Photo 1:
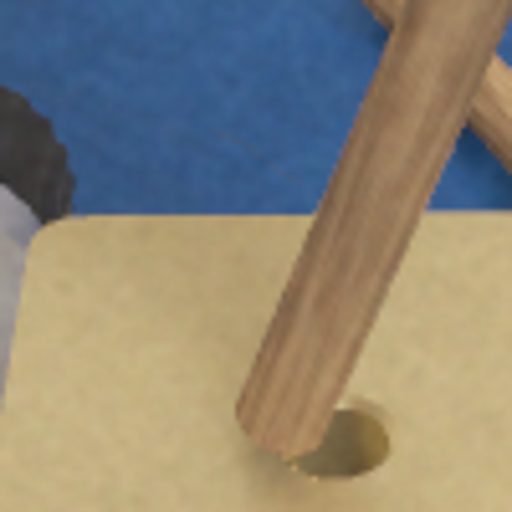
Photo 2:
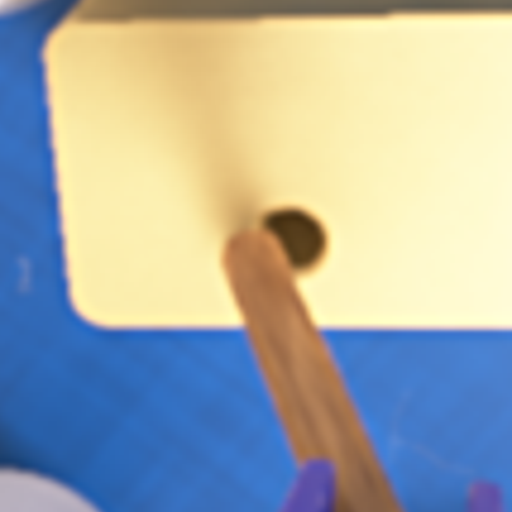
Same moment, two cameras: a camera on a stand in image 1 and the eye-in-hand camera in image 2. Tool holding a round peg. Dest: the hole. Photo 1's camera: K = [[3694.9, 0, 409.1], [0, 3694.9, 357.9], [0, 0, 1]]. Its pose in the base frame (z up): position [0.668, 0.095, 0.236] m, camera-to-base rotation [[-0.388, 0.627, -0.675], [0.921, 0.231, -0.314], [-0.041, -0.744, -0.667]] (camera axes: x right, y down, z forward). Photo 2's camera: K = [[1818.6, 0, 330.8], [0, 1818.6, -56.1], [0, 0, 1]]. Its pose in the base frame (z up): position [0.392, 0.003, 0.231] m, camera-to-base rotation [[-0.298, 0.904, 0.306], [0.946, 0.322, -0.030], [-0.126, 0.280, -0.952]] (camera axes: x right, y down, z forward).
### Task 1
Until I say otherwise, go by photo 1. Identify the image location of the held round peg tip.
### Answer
(276, 429)

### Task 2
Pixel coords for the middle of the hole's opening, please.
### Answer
(337, 436)

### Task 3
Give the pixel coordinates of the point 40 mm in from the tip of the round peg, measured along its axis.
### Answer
(445, 38)

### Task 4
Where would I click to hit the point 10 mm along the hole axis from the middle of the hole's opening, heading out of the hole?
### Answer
(330, 337)

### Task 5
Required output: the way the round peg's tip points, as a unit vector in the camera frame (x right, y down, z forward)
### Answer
[-0.31, 0.68, 0.67]

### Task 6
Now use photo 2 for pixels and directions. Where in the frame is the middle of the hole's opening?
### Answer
(290, 242)

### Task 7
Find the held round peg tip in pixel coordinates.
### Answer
(249, 253)

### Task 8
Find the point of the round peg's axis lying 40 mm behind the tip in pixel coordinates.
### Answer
(331, 447)

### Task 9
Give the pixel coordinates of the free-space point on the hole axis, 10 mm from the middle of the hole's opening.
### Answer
(276, 283)

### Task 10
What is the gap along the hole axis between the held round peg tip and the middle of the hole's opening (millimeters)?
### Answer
1.4 mm

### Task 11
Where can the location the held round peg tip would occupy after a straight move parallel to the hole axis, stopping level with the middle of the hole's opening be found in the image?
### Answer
(251, 247)

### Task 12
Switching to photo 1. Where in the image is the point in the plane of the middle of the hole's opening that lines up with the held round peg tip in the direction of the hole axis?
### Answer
(277, 443)

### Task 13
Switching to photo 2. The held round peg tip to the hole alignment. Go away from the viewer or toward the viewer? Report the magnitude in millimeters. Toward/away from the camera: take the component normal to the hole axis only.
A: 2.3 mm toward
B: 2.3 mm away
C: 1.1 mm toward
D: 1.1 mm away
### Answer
A

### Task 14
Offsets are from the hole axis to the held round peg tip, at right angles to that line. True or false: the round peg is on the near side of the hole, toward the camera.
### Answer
False

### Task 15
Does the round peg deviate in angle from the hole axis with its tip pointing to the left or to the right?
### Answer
left

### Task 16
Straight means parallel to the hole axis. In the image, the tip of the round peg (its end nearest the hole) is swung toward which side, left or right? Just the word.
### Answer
left

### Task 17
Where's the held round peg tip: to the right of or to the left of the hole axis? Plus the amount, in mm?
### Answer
left, 3.9 mm

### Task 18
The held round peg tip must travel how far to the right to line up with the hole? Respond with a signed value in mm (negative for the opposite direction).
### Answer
3.9
